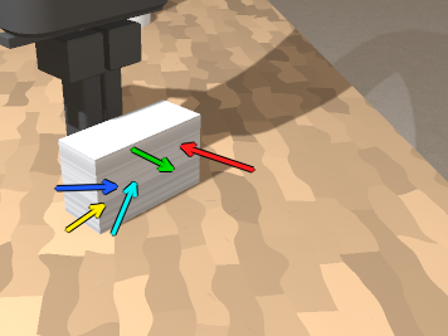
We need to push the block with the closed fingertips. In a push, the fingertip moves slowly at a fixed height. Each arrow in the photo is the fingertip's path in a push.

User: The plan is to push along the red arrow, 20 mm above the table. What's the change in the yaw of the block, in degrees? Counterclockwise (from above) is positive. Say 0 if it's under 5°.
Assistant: 26
